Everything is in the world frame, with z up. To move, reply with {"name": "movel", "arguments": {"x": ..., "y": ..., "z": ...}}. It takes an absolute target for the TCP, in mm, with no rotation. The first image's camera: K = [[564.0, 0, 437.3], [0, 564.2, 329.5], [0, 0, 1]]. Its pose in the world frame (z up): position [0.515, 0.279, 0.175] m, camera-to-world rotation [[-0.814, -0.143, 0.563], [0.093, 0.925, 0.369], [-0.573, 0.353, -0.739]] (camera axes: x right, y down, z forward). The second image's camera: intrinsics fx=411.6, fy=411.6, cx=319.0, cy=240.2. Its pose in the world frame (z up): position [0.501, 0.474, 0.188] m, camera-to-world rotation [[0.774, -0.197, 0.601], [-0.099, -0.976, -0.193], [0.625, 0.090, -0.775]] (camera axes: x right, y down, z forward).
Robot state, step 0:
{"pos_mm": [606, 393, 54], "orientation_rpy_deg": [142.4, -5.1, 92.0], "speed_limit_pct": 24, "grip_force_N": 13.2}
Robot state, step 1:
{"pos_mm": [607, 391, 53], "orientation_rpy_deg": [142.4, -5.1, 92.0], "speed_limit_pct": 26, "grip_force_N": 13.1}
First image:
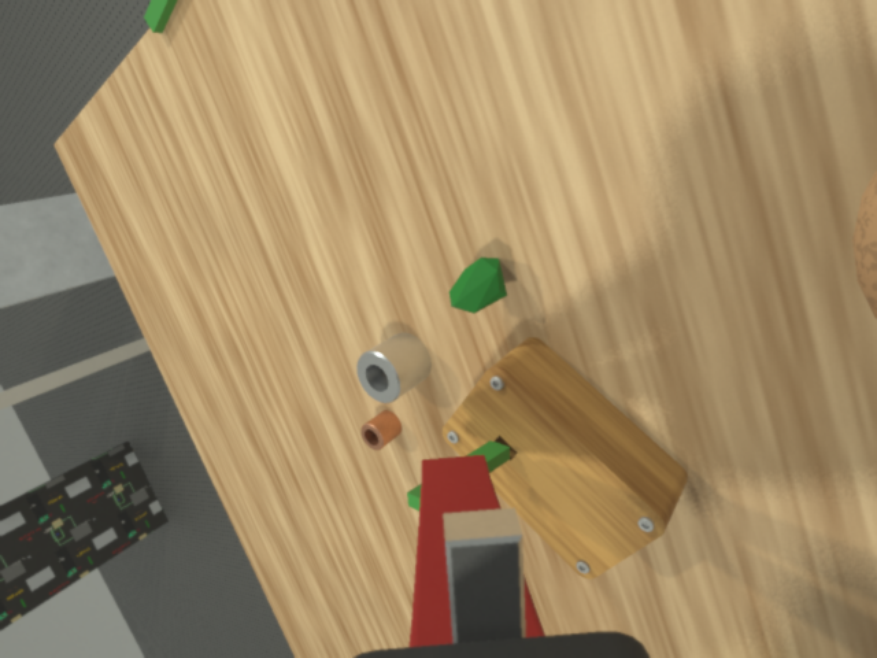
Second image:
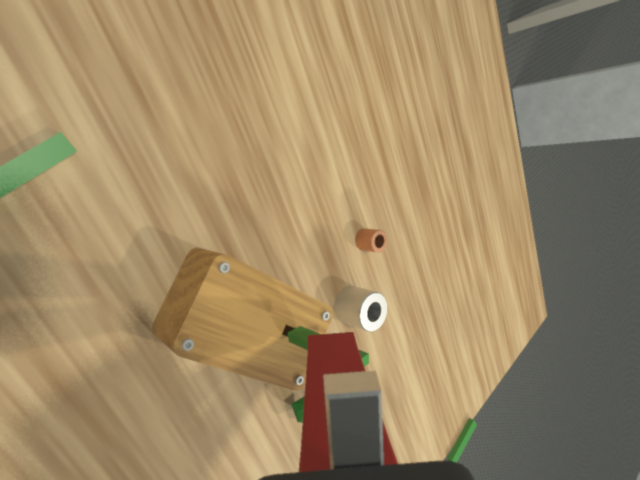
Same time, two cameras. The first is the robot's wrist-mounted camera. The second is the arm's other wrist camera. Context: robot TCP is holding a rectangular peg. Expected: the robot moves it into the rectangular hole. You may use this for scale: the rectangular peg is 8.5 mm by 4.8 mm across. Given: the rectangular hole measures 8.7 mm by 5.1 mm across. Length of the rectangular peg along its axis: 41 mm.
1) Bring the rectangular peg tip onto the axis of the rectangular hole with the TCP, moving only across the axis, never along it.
{"name": "movel", "arguments": {"x": 606, "y": 391, "z": 53}}
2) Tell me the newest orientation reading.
[142.4, -5.1, 92.0]
